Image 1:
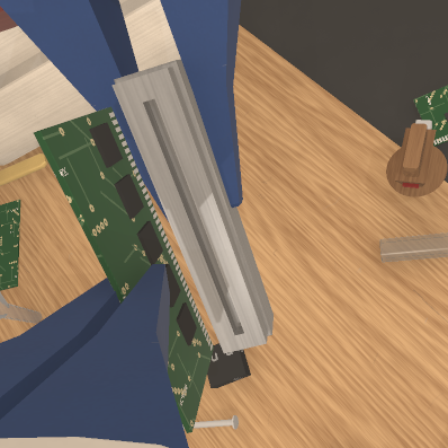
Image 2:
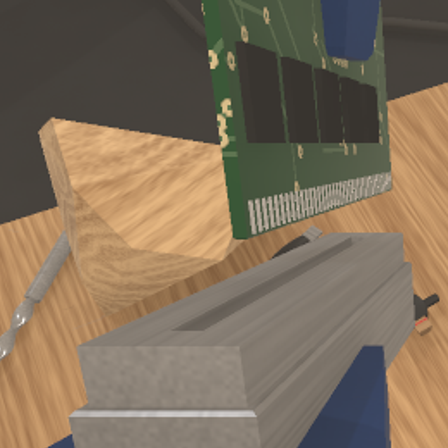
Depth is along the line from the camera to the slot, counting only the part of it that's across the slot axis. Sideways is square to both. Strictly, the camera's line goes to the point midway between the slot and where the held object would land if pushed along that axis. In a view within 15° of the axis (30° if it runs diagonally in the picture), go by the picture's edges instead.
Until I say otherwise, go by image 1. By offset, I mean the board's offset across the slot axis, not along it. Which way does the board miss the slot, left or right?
left
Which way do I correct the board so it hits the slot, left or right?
right
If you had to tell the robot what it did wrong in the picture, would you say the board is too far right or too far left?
I'd say it's too far left.
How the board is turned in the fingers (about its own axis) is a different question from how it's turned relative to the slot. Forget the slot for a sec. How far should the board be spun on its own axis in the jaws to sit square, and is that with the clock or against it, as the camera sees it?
14 degrees with the clock
